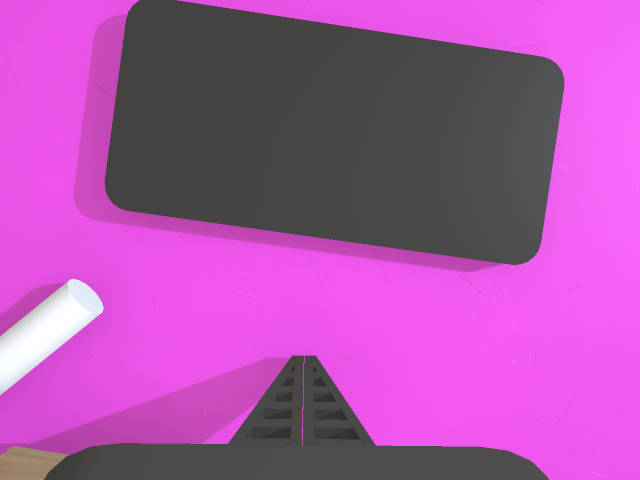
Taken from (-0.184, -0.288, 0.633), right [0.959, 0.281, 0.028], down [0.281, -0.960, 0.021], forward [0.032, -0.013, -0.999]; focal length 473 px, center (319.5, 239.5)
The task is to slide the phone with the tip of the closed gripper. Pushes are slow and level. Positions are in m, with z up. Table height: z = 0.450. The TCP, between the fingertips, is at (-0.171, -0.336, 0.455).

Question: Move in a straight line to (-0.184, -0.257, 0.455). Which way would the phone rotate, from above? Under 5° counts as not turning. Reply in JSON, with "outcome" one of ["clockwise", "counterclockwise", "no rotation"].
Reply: {"outcome": "no rotation"}

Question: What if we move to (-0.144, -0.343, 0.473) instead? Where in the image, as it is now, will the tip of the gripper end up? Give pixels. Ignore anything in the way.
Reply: (372, 417)

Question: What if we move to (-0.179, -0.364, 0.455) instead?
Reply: (260, 427)
